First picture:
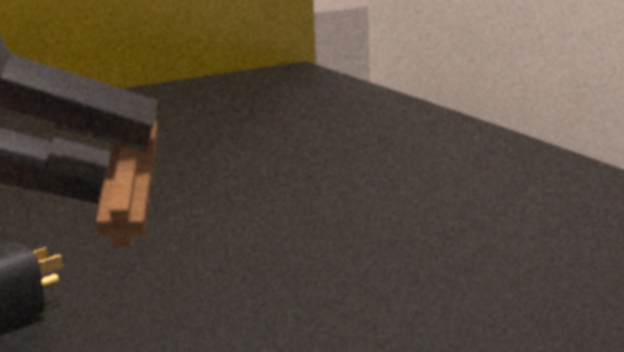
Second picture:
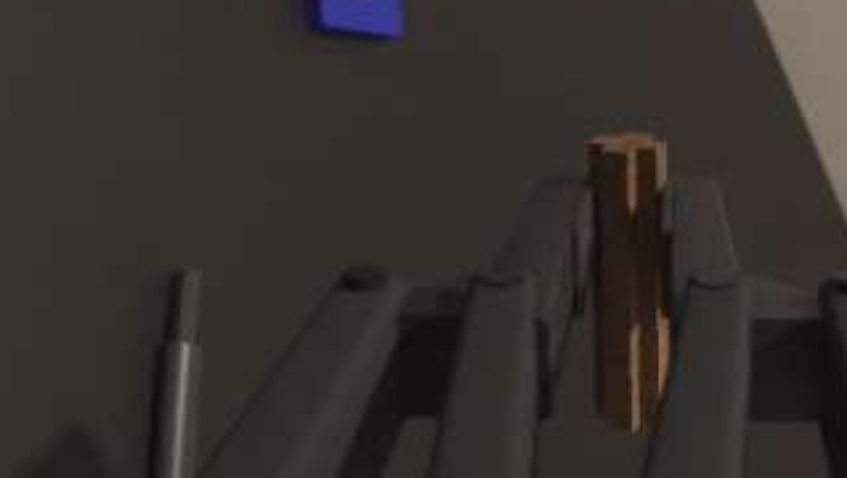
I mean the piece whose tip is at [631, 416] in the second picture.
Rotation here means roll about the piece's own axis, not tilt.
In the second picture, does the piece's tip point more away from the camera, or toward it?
away
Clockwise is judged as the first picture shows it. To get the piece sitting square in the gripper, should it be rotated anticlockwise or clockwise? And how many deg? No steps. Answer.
clockwise, 19 degrees
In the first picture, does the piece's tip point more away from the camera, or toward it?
toward
